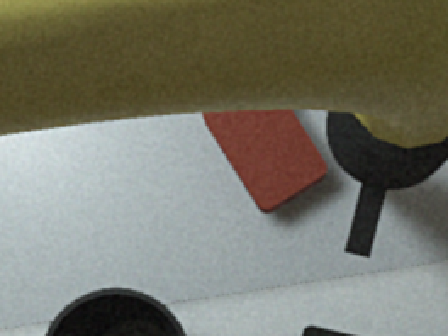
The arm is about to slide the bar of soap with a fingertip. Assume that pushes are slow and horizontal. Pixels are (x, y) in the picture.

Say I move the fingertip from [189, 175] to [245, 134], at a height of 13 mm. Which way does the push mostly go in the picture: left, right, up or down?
right

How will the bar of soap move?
It slides, and turns clockwise by about 25° (seen from above).
